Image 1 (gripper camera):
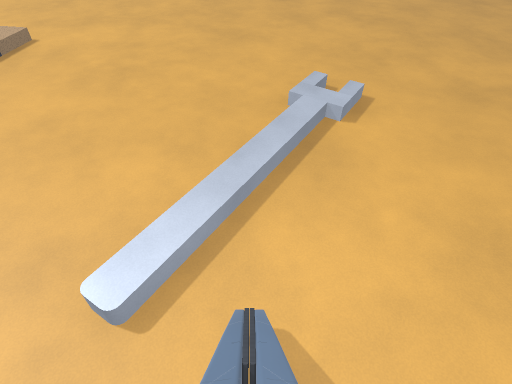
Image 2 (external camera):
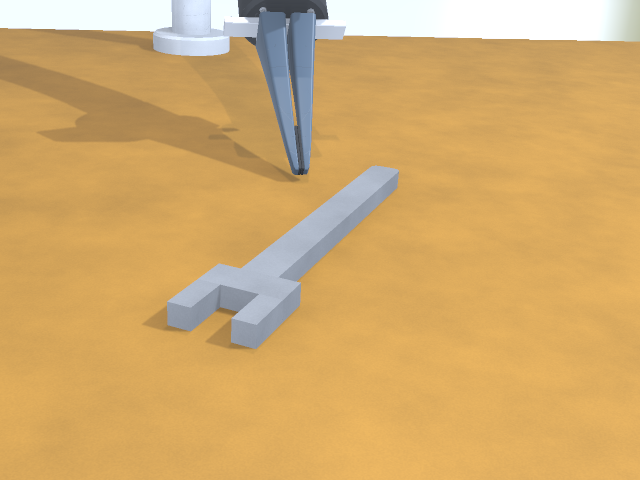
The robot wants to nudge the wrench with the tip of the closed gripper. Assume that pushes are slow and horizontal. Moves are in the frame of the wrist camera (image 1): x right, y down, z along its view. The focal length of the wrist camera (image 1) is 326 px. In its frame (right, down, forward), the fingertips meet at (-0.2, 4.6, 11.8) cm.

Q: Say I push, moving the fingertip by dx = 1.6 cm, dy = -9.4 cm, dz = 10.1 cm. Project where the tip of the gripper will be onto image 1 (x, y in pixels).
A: (276, 120)

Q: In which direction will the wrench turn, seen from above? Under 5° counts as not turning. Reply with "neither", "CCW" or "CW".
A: neither

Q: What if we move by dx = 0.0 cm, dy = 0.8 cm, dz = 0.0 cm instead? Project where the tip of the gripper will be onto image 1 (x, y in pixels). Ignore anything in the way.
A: (249, 341)

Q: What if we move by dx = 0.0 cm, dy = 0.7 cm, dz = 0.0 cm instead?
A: (249, 339)

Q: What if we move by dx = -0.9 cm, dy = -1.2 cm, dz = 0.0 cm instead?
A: (224, 286)
